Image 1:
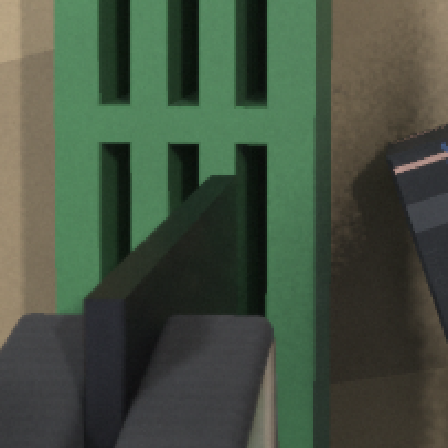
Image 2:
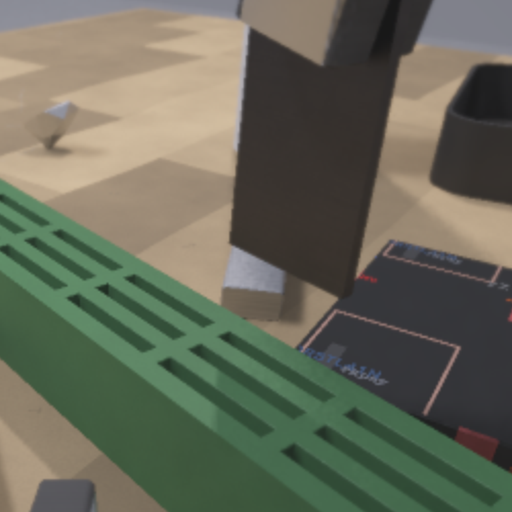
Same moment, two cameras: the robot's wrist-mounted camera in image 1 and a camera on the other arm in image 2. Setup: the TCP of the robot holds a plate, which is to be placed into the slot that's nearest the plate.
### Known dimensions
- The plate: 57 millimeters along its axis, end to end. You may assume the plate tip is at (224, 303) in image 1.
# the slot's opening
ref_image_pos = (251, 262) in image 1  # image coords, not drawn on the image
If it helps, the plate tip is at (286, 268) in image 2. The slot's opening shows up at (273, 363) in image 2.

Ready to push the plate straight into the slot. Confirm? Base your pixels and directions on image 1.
Yes. It's lined up and straight, so slide it straight in.
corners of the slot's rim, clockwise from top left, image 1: (236, 144), (266, 145), (266, 378), (235, 377)
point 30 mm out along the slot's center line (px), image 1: (214, 323)
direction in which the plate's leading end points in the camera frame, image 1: [0.01, -0.06, 1.00]
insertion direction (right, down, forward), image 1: [0.01, -0.06, 1.00]
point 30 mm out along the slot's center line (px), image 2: (293, 227)
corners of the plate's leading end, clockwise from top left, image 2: (228, 244), (238, 241), (352, 295), (341, 300)
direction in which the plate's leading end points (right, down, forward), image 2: [-0.02, 0.84, 0.55]
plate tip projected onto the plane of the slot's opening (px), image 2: (272, 364)
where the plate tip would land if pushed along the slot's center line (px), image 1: (249, 261)
